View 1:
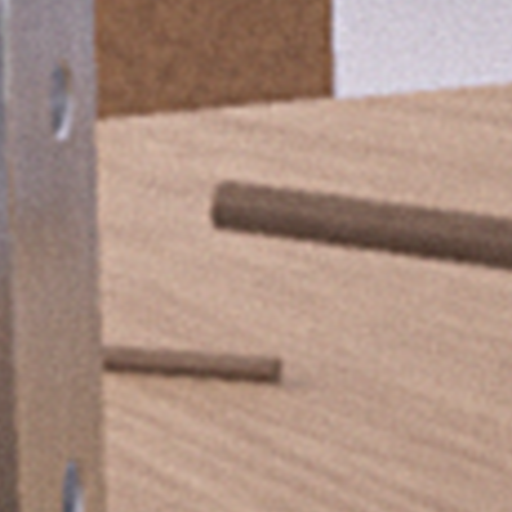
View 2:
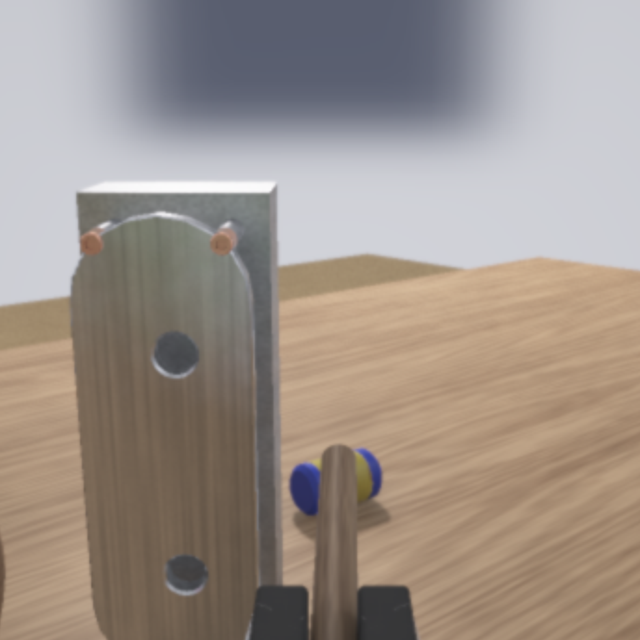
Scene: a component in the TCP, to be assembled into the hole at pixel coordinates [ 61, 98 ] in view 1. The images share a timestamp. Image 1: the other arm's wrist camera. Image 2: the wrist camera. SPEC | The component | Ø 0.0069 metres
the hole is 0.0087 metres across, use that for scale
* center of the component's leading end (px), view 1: [215, 203]
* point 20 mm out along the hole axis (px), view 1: [224, 98]
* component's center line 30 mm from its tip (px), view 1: [441, 234]
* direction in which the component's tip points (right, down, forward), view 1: [-0.92, -0.14, 0.36]
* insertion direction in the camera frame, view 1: [-0.93, -0.02, 0.37]
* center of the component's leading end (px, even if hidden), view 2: [338, 458]
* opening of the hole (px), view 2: [175, 354]
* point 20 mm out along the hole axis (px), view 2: [157, 382]
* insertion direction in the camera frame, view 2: [0.00, -0.27, 0.96]
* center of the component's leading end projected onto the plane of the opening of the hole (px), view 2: [338, 438]
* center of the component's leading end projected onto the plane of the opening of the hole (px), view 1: [133, 202]
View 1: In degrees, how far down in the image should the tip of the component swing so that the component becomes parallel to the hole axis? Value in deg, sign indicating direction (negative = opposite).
7
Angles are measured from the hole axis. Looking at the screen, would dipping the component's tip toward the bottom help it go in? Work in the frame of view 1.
Yes
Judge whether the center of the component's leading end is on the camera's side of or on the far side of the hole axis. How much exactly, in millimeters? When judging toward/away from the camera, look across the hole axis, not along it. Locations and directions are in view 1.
far side, 35 mm
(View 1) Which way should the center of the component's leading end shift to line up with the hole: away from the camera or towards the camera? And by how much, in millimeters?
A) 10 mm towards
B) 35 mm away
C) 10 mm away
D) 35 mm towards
D
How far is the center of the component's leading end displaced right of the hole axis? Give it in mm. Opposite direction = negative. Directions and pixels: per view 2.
37
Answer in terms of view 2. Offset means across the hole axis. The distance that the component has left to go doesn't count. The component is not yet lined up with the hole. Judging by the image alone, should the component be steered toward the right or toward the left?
Toward the left
